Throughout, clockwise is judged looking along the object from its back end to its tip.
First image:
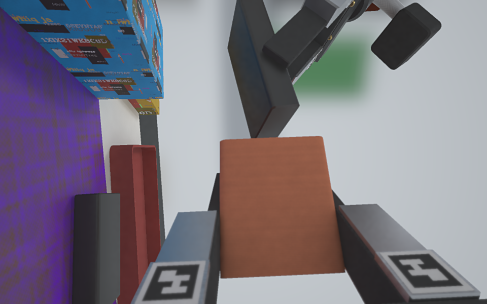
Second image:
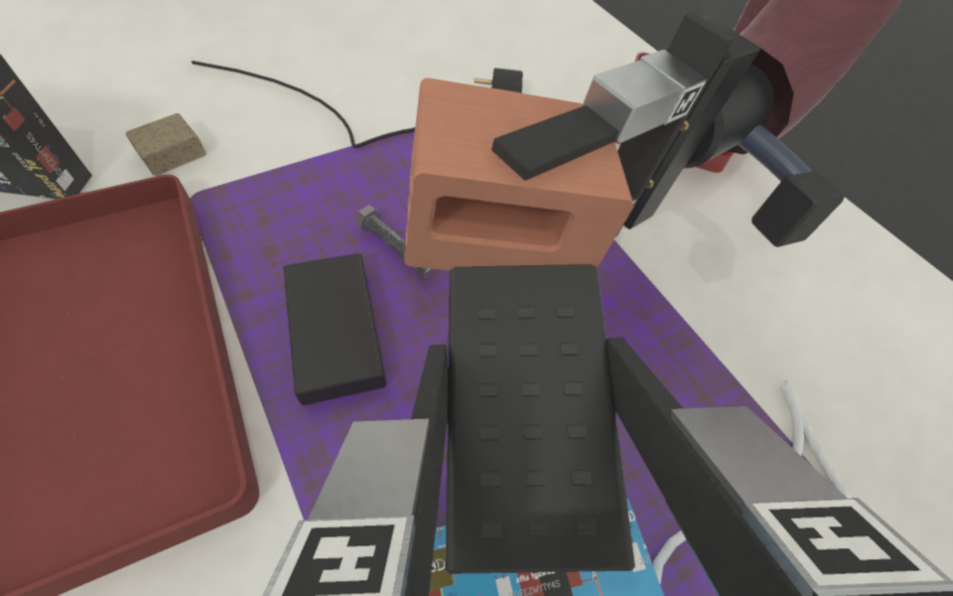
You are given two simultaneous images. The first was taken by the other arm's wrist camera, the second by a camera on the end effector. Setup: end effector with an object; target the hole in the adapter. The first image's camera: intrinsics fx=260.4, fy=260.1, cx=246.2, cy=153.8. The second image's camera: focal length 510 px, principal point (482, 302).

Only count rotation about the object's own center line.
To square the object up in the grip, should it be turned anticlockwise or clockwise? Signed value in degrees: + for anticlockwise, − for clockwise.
0
